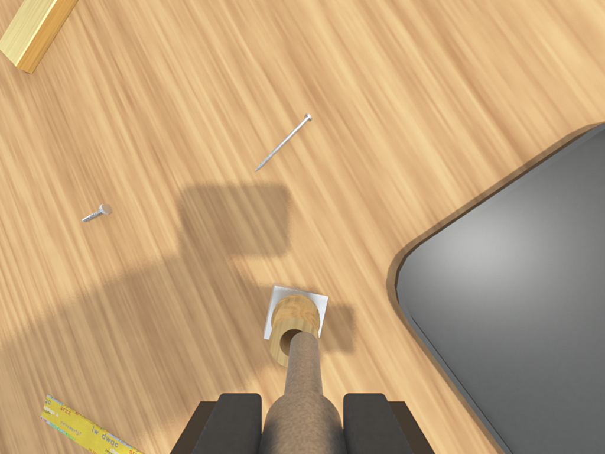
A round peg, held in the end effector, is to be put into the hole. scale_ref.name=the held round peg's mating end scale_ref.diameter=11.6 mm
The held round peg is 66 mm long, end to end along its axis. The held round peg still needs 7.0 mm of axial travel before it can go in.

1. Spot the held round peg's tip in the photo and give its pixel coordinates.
(304, 345)
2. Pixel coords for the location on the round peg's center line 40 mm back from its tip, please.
(303, 416)
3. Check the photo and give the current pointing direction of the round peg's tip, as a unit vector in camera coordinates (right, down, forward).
[0.01, -0.02, 1.00]
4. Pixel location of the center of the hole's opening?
(294, 343)
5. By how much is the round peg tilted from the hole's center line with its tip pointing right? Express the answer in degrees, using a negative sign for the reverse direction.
1
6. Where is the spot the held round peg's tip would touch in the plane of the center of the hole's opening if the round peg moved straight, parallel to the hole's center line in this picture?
(304, 338)
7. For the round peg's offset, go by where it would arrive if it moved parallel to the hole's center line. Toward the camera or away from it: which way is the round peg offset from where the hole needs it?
Toward
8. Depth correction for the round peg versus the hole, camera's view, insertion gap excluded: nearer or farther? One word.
farther
